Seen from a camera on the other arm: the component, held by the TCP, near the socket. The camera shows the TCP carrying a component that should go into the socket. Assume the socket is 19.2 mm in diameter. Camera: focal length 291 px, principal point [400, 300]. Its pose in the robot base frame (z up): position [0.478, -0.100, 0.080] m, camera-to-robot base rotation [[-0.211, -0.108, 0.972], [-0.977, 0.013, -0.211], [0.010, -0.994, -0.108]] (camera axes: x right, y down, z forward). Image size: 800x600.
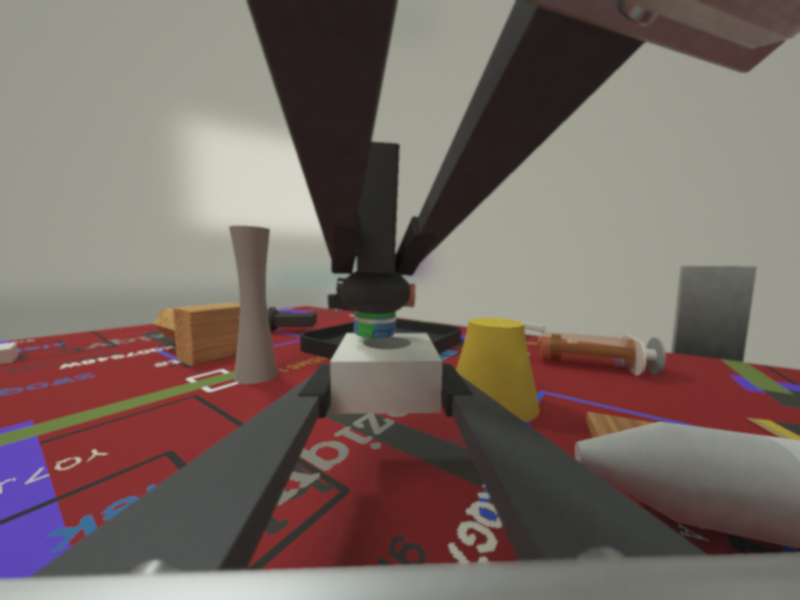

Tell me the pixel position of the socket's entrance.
[387, 342]
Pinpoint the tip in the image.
[374, 333]
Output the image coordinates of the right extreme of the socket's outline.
[411, 342]
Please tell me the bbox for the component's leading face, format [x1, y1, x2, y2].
[355, 328, 394, 338]
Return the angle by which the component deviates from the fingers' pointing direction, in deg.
57
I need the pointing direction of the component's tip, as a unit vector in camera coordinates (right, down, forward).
[-0.04, 0.99, 0.15]
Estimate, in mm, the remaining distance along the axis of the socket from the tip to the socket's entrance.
3 mm
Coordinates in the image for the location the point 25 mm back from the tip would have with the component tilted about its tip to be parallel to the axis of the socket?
[374, 272]
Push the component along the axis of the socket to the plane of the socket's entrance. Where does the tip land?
[374, 339]
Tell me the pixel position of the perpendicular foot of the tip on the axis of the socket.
[387, 335]
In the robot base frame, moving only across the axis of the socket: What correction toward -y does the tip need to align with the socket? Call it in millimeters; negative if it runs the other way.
4
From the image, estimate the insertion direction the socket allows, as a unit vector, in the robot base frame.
[0.02, 0.00, -1.00]
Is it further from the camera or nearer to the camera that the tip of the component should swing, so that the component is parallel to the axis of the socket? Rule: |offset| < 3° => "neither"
neither
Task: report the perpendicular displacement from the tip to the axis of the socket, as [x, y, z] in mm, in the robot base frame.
[-5.1, -4.3, -0.1]
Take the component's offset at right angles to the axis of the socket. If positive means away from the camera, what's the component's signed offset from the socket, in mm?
+4 mm
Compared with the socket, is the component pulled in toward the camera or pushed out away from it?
Pushed out
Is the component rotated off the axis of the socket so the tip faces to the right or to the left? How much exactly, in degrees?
2° left
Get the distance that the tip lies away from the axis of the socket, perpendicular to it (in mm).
7
